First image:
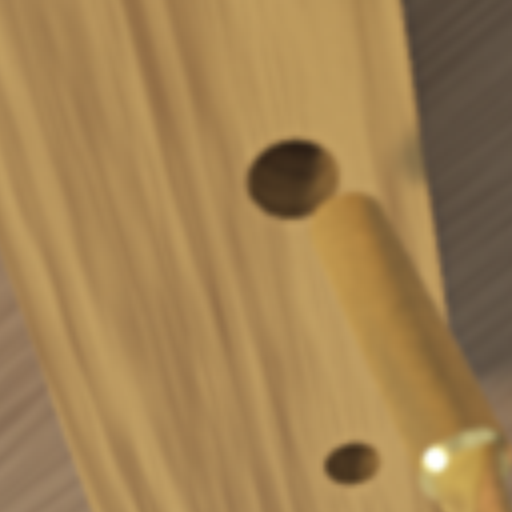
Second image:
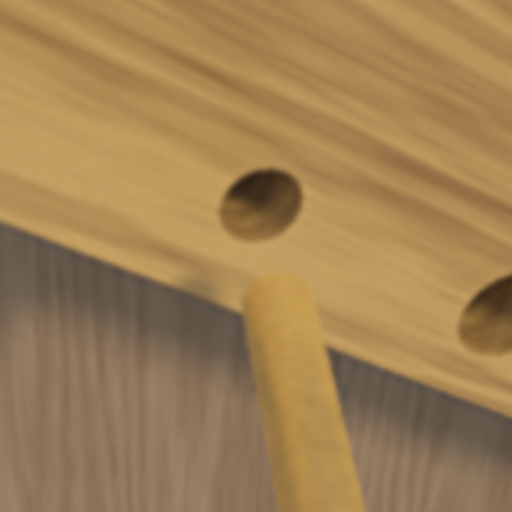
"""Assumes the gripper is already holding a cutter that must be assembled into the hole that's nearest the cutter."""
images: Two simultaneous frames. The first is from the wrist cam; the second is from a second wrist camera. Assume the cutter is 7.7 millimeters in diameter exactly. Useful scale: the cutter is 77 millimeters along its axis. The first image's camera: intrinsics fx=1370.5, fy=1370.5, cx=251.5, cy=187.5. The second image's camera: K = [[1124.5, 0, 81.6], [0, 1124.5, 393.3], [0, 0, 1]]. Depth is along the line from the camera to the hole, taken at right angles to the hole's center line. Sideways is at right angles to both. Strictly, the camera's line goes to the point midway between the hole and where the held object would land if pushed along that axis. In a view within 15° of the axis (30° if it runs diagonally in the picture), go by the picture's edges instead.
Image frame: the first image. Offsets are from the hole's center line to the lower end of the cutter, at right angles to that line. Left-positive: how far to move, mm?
4 mm
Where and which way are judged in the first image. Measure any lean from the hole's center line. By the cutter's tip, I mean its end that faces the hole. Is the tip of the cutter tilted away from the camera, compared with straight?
No
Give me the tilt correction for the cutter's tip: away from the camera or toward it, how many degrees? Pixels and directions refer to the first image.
Away from the camera, 4°
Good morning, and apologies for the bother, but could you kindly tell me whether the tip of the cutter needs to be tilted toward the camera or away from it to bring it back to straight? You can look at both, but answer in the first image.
Away
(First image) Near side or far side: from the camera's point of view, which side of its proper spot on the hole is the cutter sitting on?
Near side
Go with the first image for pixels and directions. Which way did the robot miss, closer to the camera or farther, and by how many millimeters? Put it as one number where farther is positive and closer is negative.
-1 mm
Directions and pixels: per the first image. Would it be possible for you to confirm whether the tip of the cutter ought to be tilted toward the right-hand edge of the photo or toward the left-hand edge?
It ought to be tilted toward the right-hand edge.
